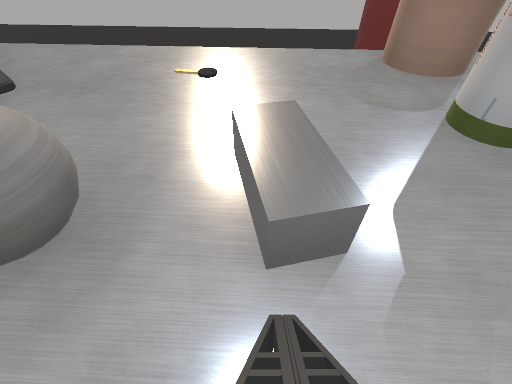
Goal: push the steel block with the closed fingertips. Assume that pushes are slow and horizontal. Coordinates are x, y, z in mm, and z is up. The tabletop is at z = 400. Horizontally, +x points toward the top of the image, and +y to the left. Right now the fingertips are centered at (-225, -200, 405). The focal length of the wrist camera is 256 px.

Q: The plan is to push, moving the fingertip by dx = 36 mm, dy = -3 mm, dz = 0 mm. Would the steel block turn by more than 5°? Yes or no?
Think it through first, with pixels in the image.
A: The push goes from (282, 329) to (282, 244).
In the image, it goes mostly up.
The center of mass is at (282, 171). Projected to the push's height, it's at (281, 187).
The push's line passes through the center of mass.
Pushing up, through the center of mass, slides it with almost no turn.
Answer: No

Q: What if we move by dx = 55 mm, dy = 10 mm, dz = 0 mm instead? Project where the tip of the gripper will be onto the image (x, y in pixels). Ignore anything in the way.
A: (254, 213)
